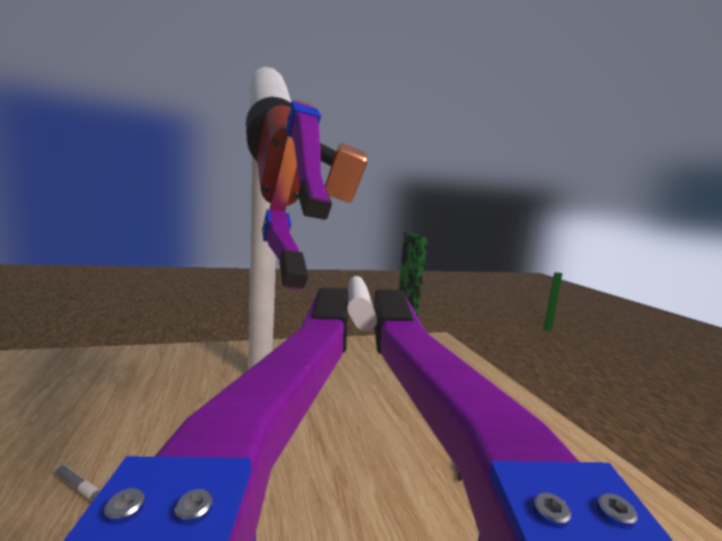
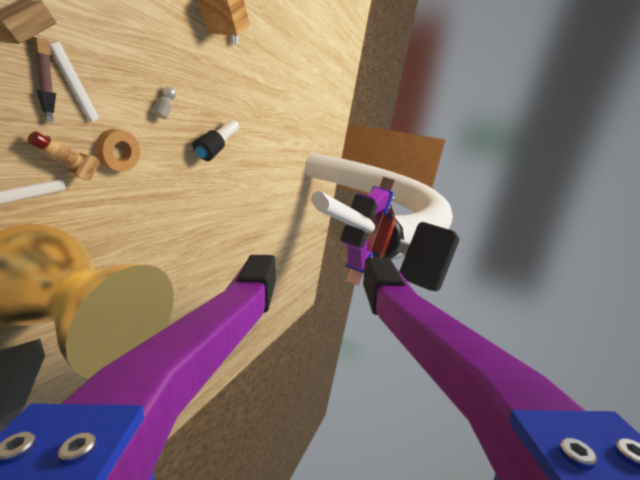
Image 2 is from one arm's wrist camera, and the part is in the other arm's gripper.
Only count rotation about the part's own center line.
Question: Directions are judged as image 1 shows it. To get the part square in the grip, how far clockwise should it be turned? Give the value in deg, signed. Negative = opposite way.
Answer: 31.5
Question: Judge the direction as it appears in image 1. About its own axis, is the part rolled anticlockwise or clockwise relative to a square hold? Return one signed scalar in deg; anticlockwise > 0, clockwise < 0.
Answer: 31.5
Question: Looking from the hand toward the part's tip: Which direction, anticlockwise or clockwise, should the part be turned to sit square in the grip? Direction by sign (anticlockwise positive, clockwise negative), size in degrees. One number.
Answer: -31.5
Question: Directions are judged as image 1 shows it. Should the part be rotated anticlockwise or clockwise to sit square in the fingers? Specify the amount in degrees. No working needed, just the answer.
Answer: clockwise, 31.5°
